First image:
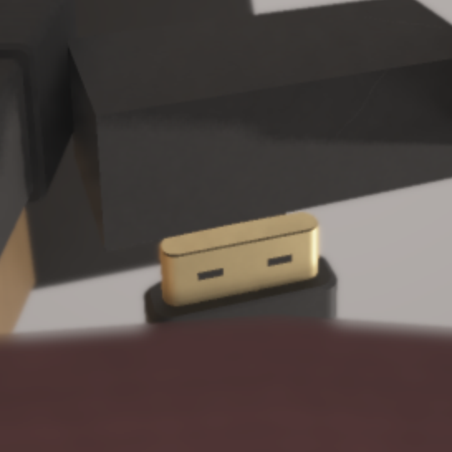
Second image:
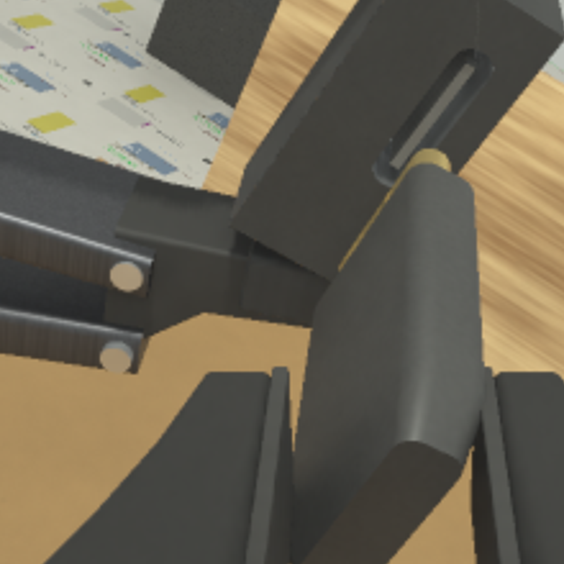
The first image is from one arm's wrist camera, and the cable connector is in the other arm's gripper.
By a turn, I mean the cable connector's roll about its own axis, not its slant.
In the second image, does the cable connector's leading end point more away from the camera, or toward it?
Away
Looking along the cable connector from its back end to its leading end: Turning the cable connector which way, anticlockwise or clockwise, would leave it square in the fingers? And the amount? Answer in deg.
Anticlockwise, 30.0°
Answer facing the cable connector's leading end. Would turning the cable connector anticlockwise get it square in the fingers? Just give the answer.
No
